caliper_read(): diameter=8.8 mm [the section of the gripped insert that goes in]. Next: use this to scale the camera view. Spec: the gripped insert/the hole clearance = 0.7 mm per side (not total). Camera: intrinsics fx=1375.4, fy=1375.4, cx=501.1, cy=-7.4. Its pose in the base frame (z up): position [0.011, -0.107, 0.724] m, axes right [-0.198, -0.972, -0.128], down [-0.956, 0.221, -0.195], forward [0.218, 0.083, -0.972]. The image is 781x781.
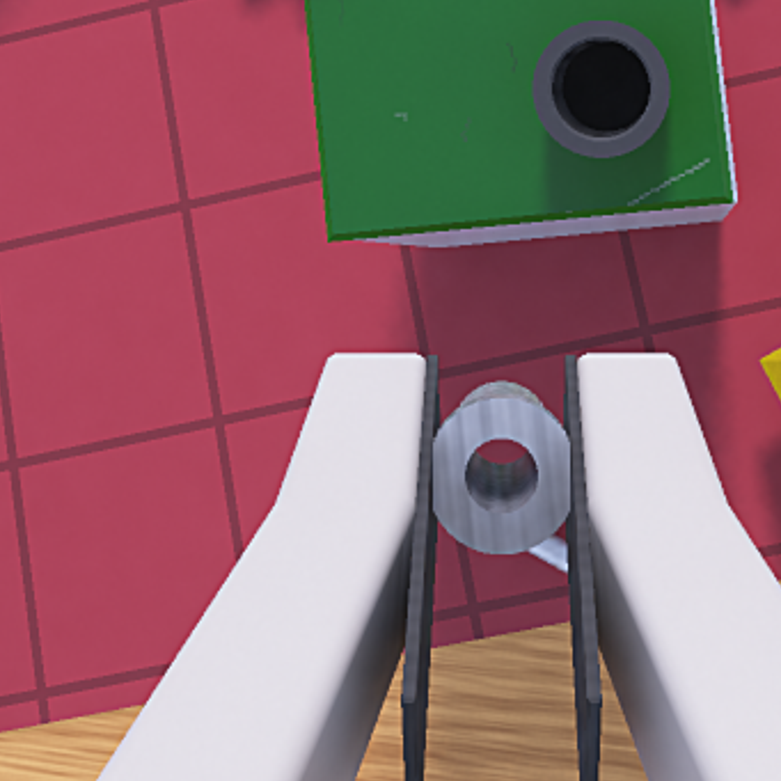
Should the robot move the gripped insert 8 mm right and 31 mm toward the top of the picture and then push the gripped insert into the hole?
Not yet. Swing the gripped insert's back end 6.5 degrees left and 3.2 degrees toward the bottom of the picture, pivoting on its tip. Then make that move, and push it straight in.
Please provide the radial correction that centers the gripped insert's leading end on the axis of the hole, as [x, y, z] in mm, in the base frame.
[27.8, -14.8, 4.1]
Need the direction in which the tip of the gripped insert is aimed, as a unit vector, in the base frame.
[0.11, 0.11, -0.99]
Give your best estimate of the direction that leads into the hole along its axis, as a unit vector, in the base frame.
[0.14, -0.02, -0.99]
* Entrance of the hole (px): (600, 88)
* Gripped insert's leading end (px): (501, 431)
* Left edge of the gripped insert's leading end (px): (453, 430)
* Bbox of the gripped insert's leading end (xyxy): [453, 381, 550, 481]
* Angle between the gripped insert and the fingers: 30.8 degrees
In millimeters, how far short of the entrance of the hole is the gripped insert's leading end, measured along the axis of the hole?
Can't tell exactly from nearly end-on: about 9 to 24 mm. A side view would settle it.
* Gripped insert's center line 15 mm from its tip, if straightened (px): (480, 480)
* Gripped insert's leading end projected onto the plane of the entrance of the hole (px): (520, 388)
